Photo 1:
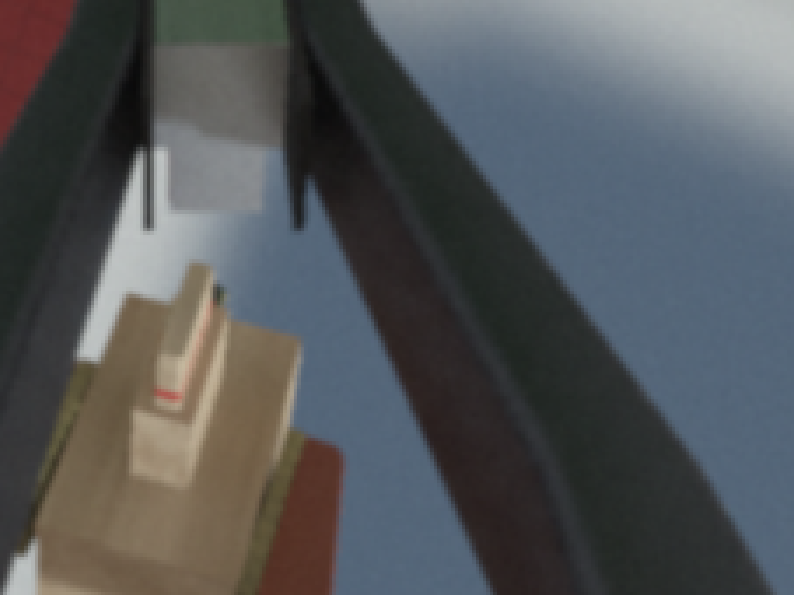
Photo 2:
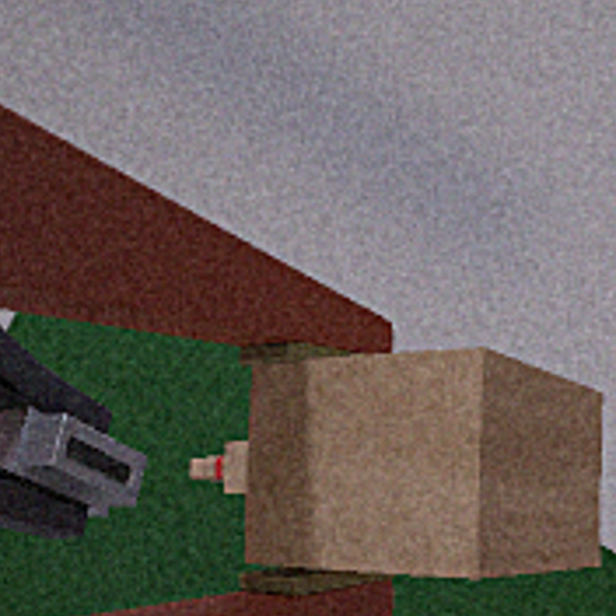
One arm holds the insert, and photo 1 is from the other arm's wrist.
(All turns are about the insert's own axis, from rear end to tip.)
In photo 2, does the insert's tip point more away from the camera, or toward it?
away
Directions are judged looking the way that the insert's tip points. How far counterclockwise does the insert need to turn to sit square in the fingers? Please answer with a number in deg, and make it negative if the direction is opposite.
3
